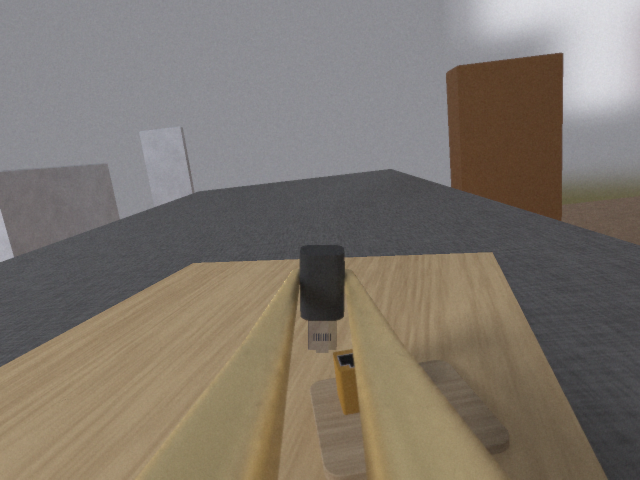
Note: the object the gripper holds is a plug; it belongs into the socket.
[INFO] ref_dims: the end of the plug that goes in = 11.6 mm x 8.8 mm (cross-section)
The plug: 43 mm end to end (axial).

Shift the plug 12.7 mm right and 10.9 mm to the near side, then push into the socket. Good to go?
Not yet. Swing the plug's back end 6 deg left and 4 deg to the far side, pivoting on its tip. Twist it 8 deg counterclockwise, as seen from its back end. Then make that move, and guide it straight in.
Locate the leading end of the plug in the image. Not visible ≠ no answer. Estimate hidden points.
(322, 346)
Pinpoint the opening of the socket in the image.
(355, 358)
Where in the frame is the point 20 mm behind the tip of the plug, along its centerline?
(322, 302)
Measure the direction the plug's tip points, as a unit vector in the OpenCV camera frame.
[0.00, 0.96, 0.28]
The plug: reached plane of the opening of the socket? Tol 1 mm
yes
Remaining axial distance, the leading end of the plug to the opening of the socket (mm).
1.0 mm
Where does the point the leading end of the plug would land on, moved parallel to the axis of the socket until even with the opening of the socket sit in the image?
(322, 348)
